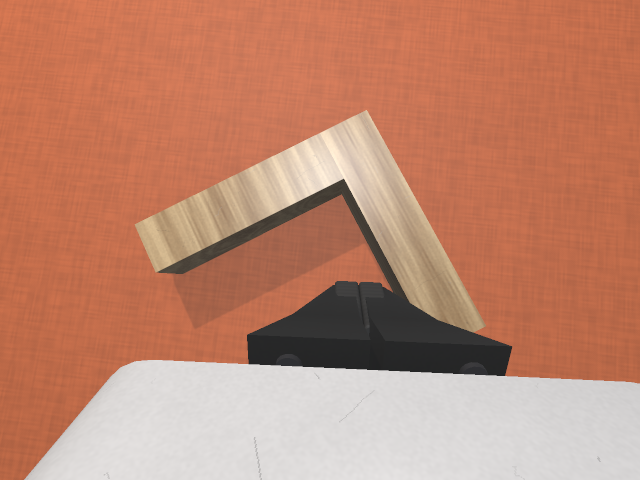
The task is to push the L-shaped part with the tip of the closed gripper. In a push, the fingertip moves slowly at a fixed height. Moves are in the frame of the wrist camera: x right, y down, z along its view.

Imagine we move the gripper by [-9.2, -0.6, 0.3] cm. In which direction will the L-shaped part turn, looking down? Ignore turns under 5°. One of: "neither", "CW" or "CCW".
neither

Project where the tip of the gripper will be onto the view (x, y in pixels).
[99, 275]

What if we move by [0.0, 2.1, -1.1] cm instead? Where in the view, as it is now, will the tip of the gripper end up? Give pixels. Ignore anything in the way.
[361, 364]

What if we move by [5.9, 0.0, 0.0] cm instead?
[526, 292]
